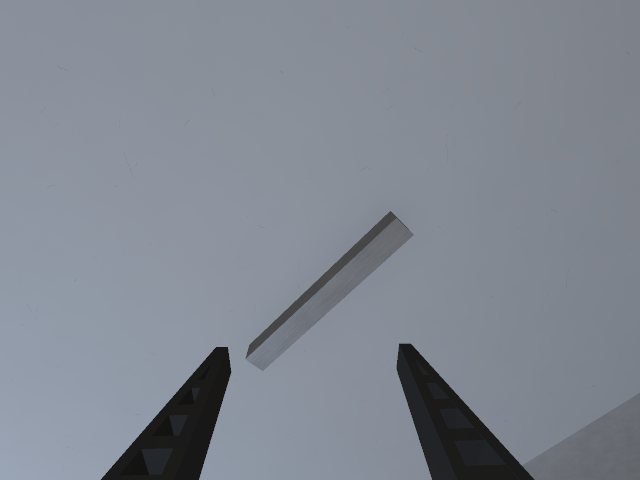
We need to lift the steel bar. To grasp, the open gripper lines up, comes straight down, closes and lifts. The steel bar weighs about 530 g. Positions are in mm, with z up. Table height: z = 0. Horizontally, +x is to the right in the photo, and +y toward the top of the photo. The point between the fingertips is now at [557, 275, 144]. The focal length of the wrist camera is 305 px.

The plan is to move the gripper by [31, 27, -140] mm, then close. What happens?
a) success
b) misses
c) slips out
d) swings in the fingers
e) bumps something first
b

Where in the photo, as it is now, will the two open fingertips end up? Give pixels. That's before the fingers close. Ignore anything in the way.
[312, 199] and [393, 199]

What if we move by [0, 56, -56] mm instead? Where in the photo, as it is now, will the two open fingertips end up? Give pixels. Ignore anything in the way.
[247, 182] and [378, 181]

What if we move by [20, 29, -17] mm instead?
[285, 268] and [444, 265]
